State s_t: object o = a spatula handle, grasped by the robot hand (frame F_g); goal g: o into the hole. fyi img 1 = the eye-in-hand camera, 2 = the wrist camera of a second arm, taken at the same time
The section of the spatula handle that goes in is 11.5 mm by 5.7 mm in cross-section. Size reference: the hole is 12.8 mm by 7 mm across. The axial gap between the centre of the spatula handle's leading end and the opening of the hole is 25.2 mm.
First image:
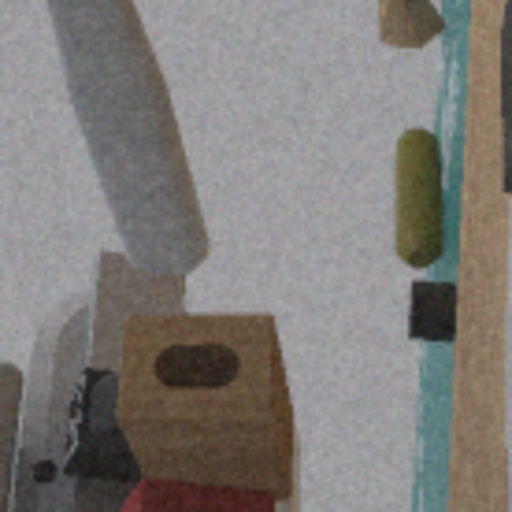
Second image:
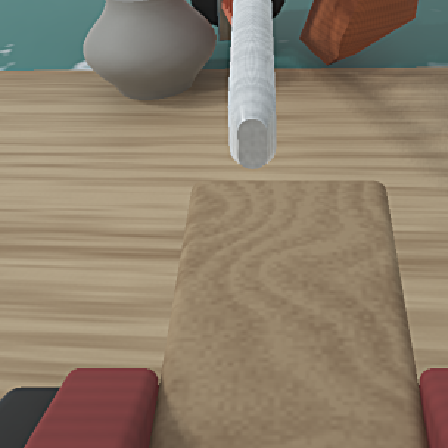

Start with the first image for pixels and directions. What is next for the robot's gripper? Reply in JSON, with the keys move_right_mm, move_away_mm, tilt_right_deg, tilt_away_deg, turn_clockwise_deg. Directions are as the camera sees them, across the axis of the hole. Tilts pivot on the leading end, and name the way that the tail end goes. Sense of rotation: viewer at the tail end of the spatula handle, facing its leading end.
{"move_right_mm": -1.2, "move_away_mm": -4.1, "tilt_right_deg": 0, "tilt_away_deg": -2, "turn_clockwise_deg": 0}
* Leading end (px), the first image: (172, 263)
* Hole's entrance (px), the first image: (196, 365)
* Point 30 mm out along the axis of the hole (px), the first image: (167, 276)
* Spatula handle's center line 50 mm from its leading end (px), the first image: (104, 47)
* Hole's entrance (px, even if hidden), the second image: (288, 280)
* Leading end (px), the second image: (252, 144)
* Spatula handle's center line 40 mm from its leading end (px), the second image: (252, 11)
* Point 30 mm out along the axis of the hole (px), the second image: (288, 126)
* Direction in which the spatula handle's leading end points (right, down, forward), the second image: [0.03, 0.54, -0.84]
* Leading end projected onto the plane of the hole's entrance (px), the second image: (243, 279)
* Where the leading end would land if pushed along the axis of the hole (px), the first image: (196, 339)
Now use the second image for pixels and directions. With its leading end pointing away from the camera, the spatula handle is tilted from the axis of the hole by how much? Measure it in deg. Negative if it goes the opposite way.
1
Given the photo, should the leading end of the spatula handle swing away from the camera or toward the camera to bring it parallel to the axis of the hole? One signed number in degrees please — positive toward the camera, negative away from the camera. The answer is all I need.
1
